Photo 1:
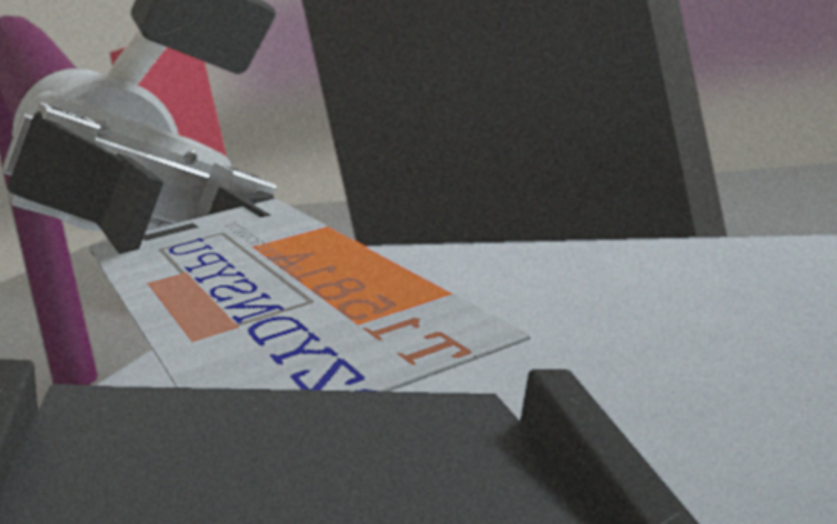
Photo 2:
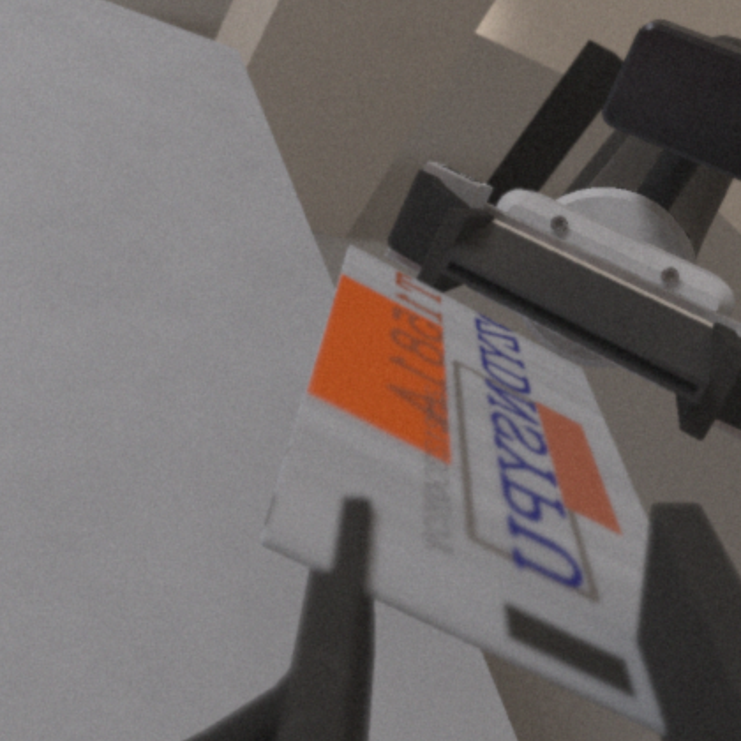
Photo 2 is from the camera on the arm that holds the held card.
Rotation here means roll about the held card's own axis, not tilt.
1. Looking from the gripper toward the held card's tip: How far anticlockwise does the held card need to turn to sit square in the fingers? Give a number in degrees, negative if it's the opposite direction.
29
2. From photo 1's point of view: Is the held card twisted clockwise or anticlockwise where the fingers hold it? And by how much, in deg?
29 deg anticlockwise
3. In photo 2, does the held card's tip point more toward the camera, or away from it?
away
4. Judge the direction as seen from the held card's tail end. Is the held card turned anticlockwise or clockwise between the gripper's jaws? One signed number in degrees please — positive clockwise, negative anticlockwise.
29
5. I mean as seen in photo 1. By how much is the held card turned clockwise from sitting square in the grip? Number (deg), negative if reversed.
-29
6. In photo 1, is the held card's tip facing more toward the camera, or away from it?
toward
